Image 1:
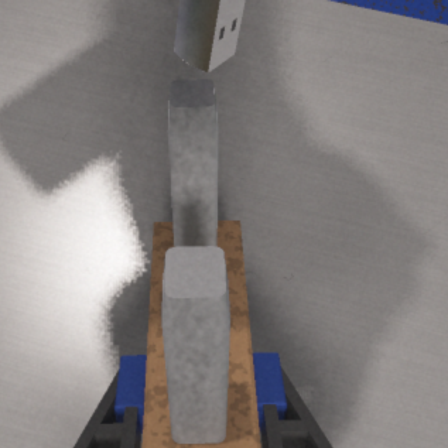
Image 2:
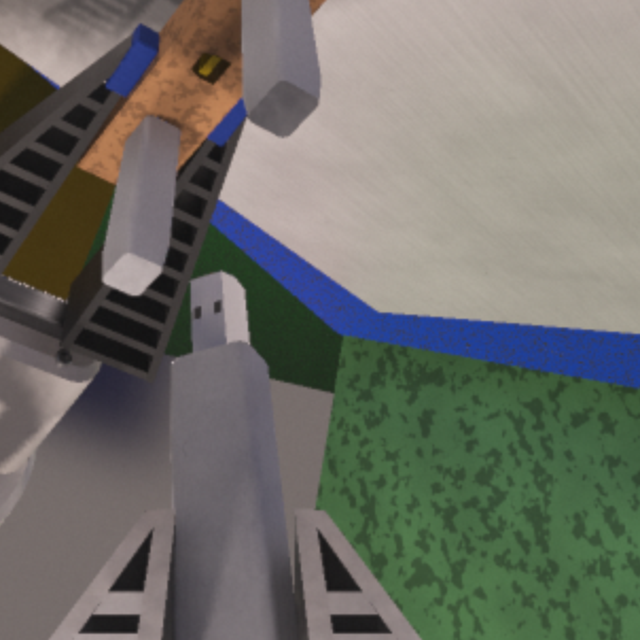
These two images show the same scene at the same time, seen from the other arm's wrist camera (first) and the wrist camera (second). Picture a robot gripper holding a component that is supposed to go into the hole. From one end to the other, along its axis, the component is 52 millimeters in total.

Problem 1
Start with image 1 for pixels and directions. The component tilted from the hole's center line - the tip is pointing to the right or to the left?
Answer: Left
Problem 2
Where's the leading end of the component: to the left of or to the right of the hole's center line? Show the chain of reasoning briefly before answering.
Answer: Tip at [202, 55], hole at [196, 317]
Gap along the axis ≈ 58.8 mm
Pushed straight in, it lands at [204, 308]
Its miss has a component of 7.8 px to the right
Scale that way ≈ 4.37 px/mm
Offset = 7.8 / 4.37 = 1.8 mm
Final answer: Right
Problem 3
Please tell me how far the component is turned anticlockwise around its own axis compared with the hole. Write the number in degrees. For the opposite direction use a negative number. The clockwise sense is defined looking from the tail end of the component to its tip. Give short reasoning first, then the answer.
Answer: Across its tip, its midline runs from [183, 46] to [221, 64]
Matched to the hole, that would run from [179, 52] to [224, 58]
So it's rolled about 34° clockwise
Final answer: -34
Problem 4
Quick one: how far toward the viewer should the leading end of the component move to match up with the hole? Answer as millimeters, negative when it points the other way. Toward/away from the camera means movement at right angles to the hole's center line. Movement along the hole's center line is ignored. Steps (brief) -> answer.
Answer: Image 1: tip at [202, 55], hole at [196, 317]
Image 2: tip at [214, 284], hole at [209, 67]
Let g be the gap along the axis, d the offset away from image 1's camera, and s the offset to the right in image 1
s ≈ 1.8 mm
In image 1 it looks 41.7 mm out along the axis: 0.68 g + 0.74 d - 0.01 s = 41.7
In image 2 it looks 35.5 mm out along the axis: 0.62 g - 0.67 d + 0.4 s = 35.5
Solving: g = 58.7 mm, d = 2.4 mm
Final answer: 2.4
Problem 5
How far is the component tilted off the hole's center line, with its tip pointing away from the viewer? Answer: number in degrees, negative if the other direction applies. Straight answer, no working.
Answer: 4
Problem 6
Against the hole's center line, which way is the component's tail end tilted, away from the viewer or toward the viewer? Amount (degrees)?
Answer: Toward, 4°
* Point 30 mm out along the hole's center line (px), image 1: [194, 211]
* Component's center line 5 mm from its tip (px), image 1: [207, 24]
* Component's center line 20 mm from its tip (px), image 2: [222, 422]
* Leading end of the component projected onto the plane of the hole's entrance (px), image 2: [222, 63]
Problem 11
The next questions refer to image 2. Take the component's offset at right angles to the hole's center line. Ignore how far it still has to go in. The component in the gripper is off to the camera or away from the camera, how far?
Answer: To the camera, 1.4 mm.
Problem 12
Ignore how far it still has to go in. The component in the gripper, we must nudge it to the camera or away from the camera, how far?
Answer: Away from the camera, 1.4 mm.
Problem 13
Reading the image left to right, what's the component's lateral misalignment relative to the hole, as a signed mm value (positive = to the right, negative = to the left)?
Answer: +2.9 mm
